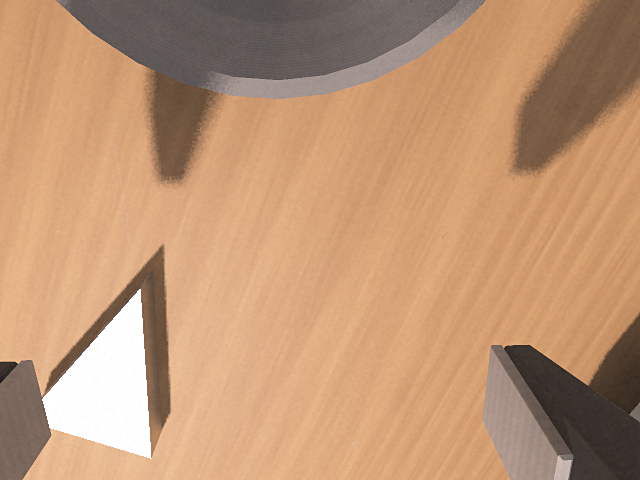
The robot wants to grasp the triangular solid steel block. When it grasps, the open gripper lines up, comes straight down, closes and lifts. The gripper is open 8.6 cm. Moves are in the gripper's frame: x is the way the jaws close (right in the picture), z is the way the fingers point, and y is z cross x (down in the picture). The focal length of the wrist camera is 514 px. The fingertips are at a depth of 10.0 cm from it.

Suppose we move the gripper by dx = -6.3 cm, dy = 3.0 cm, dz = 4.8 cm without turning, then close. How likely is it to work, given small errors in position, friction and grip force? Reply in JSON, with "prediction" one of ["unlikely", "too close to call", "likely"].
{"prediction": "likely"}

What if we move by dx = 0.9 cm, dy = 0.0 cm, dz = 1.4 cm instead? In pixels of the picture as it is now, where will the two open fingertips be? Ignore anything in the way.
(116, 356) and (506, 343)
